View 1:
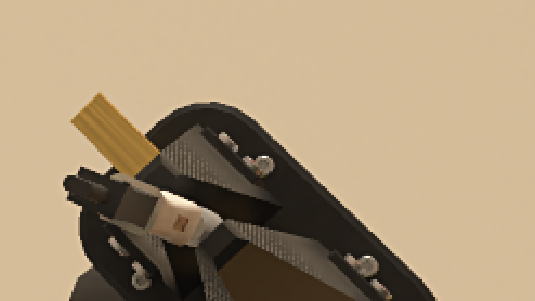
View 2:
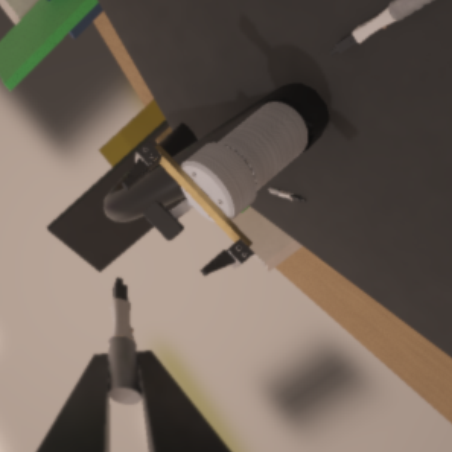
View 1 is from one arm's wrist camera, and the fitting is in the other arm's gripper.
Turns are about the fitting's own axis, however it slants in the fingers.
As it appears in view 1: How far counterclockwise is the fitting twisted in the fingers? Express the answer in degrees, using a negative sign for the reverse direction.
+21
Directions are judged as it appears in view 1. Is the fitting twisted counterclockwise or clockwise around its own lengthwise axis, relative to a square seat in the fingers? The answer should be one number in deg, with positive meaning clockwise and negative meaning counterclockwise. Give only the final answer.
-21
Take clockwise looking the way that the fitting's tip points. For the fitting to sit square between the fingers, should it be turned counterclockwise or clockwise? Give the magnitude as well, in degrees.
21° counterclockwise
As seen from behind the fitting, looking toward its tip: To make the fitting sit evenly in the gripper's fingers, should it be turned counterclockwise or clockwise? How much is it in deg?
21° counterclockwise
